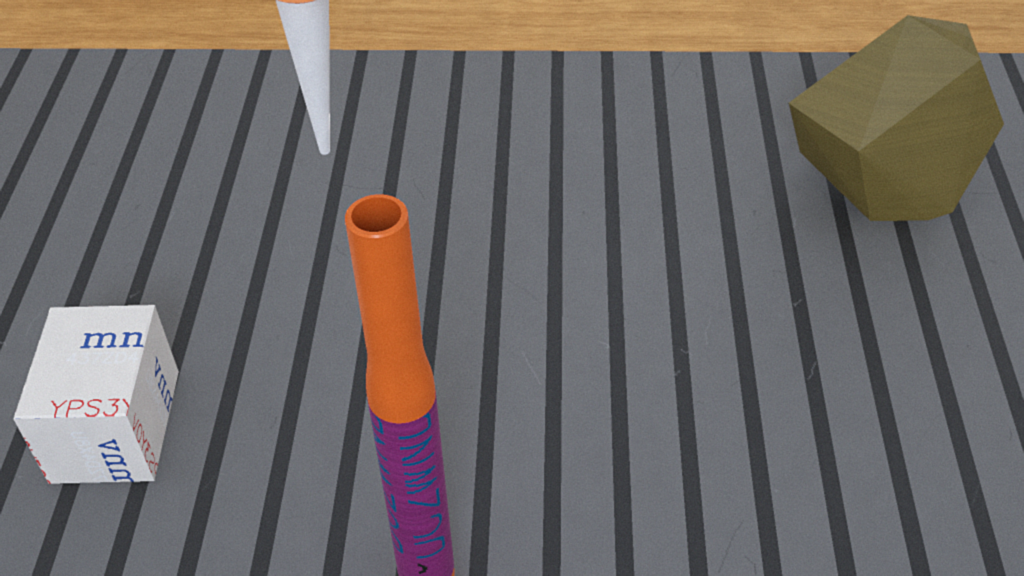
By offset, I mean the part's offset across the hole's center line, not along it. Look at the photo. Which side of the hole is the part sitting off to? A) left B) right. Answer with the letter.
A

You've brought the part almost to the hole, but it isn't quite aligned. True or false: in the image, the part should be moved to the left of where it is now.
False

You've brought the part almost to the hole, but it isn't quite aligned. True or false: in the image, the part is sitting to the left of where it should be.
True

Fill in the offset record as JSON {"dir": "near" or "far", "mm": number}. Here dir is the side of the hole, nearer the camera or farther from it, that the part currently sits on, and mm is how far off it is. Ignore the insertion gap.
{"dir": "far", "mm": 2.1}

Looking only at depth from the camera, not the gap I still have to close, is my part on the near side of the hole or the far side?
It's on the far side.

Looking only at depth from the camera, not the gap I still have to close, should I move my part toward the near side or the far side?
Toward the near side.

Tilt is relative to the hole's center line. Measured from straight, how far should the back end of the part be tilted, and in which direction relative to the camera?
5°, away from the camera
